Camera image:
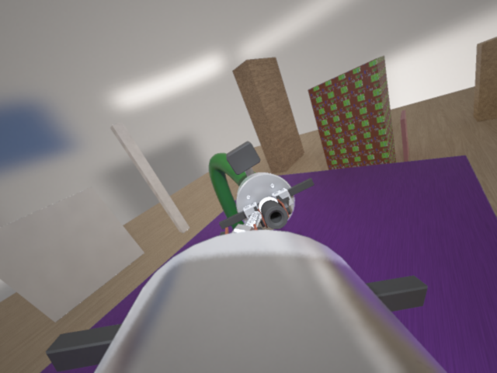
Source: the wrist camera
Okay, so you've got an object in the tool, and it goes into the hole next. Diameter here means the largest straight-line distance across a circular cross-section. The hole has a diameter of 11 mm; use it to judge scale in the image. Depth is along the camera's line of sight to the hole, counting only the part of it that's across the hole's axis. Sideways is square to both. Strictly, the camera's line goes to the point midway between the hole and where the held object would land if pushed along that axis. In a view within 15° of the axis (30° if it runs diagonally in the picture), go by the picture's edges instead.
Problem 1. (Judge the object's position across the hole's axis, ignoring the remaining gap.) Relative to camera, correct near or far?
Far
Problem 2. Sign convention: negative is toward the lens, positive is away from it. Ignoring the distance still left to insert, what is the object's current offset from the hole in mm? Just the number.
-11.2
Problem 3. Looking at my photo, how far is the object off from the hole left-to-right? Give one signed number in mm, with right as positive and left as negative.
-15.3 mm
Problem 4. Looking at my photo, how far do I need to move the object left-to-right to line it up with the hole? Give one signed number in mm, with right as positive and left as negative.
+15.3 mm
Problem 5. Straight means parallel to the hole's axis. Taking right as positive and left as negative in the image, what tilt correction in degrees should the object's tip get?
-15°
